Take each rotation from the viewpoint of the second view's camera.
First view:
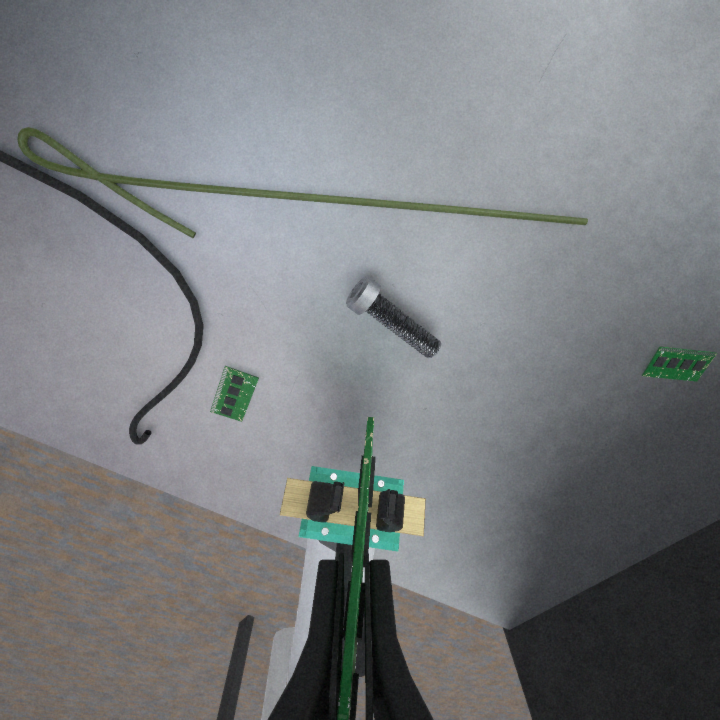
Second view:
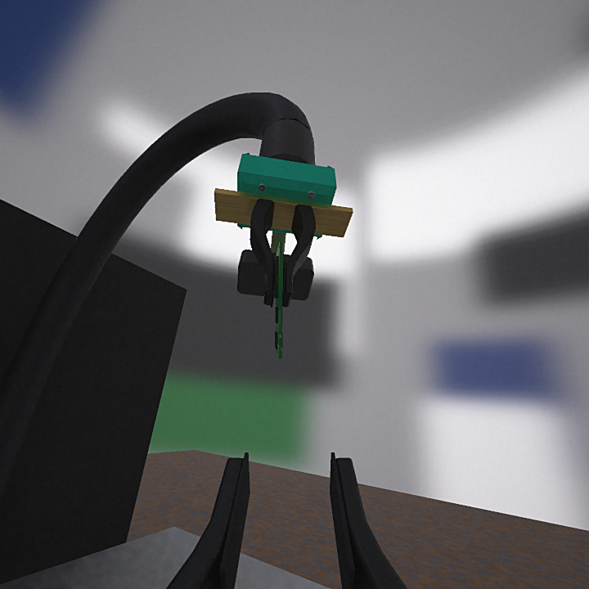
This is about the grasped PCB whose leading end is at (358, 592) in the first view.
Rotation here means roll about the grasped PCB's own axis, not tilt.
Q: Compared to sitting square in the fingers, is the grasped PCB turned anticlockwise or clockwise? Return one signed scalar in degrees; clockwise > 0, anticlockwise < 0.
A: -6
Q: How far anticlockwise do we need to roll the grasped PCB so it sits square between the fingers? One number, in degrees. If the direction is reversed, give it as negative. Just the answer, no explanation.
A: -6
